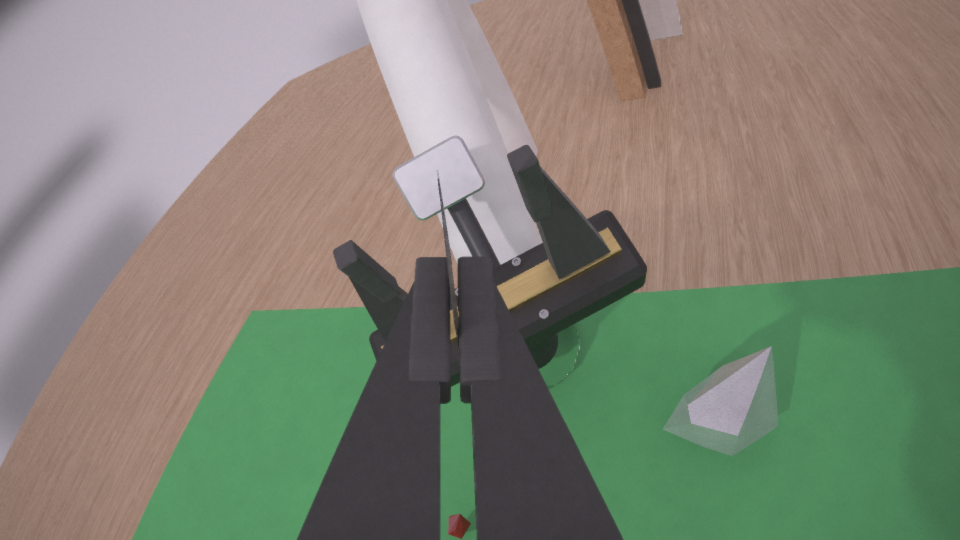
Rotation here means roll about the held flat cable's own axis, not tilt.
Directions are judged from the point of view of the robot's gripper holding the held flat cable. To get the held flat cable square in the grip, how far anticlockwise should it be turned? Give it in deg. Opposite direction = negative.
-5.8
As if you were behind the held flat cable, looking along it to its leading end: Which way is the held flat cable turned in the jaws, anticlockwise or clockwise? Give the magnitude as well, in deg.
anticlockwise, 5.8°
